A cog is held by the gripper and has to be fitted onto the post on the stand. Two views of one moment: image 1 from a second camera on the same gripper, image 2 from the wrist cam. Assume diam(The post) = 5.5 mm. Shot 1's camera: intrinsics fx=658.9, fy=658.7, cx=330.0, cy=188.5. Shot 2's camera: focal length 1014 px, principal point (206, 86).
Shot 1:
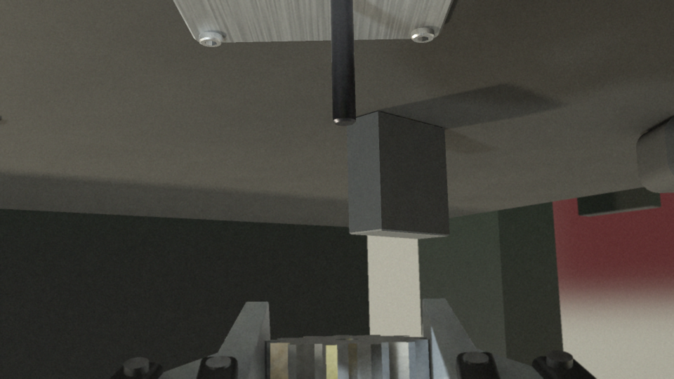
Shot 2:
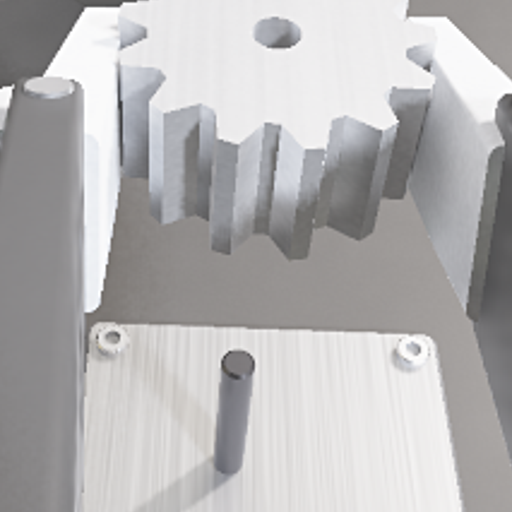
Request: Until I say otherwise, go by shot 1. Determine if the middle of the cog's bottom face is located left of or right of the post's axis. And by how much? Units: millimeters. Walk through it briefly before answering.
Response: Leading end at (346, 339), post at (344, 123)
Gap along the axis ≈ 49.8 mm
Pushed straight on, it lands at (342, 123)
Its miss has a component of 2.2 px left
Scale that way ≈ 4.23 px/mm
Offset = 2.2 / 4.23 = 0.5 mm
Answer: Left, 0.5 mm
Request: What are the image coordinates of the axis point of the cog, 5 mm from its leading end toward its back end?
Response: (347, 362)
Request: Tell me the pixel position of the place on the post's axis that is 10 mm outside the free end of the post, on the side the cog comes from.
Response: (345, 165)
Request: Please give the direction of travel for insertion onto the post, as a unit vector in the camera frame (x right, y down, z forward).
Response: [-0.02, -0.99, 0.16]
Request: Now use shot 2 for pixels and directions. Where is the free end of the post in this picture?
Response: (238, 362)
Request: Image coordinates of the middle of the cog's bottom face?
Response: (265, 143)
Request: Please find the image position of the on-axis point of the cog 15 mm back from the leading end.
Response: (274, 53)
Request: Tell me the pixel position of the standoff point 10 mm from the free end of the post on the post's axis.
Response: (242, 326)
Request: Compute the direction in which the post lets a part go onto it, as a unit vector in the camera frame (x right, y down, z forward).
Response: [-0.04, 0.74, 0.67]
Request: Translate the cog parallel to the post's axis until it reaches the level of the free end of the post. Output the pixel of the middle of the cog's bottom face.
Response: (241, 362)
